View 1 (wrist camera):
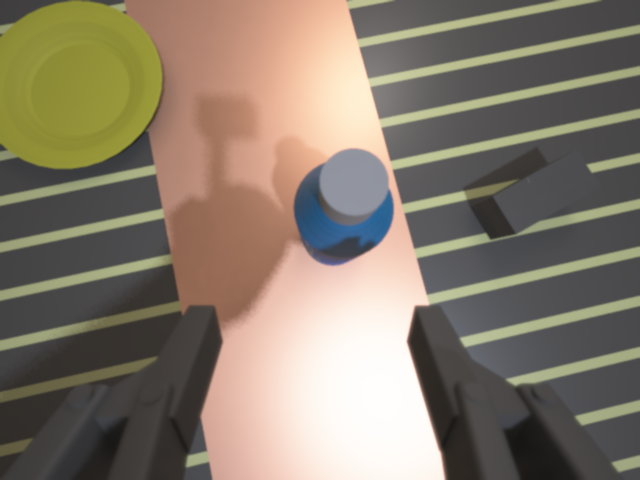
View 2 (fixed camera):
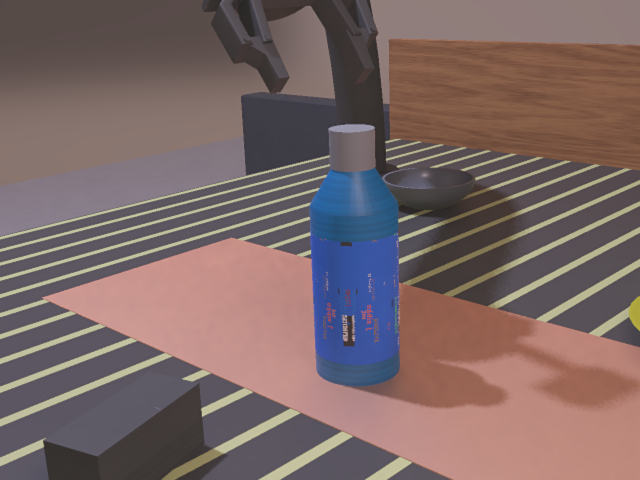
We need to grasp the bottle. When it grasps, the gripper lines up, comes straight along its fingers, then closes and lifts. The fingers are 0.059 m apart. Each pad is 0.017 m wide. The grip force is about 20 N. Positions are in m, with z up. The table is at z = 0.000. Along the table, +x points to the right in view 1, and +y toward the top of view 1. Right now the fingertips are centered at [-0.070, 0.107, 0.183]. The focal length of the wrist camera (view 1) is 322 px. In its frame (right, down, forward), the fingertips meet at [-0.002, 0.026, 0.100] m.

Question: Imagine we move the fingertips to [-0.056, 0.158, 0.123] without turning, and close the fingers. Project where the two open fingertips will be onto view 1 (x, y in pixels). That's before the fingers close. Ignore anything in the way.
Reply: [284, 206] and [399, 207]

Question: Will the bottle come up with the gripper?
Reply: Yes
